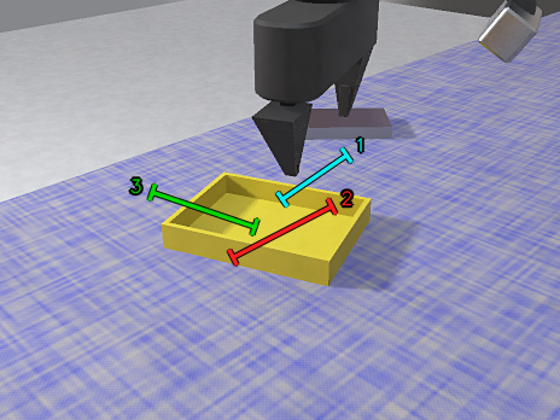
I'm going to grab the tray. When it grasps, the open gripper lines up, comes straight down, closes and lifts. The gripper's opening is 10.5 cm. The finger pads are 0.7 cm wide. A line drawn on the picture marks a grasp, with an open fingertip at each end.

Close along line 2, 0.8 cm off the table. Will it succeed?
No.
